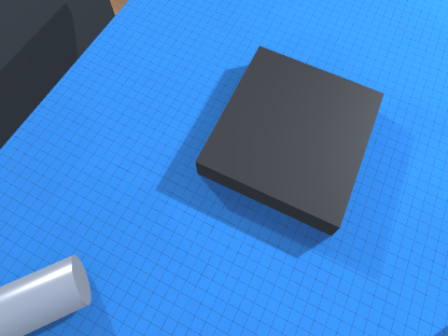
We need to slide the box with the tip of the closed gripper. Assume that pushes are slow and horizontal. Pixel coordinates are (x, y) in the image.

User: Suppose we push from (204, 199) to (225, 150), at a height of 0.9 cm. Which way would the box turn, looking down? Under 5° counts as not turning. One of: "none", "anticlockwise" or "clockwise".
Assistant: clockwise
